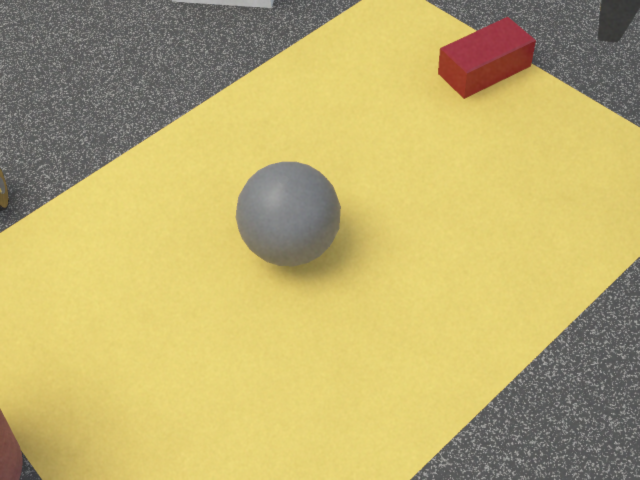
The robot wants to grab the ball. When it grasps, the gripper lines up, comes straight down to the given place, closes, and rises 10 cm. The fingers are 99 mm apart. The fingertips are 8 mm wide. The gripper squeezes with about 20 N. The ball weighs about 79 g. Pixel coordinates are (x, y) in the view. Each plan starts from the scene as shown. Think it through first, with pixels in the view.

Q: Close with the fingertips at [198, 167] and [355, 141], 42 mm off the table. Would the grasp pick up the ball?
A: Way in: clear.
Between the pads: nothing. They close 6 mm to the side of it.
Answer: No.

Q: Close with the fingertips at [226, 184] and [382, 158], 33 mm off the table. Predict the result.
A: Way in: clear.
The fingers overlap it by 17 mm from their tips.
They only catch its edge, so the first finger pushes it aside.
Answer: A finger catches its edge, and pushes it aside.

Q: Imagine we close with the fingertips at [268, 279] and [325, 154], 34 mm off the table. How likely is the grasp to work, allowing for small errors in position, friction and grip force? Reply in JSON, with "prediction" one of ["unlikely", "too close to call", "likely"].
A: Way in: clear.
The fingers overlap it by 29 mm from their tips.
Width at the pads: 61 mm
Once gripped, the pads press on it about 10° from head-on.
Weight: about 79 g
Center of mass: [288, 213], 7 mm horizontally from the middle of where it's gripped
The pads can hold that.
Answer: {"prediction": "likely"}
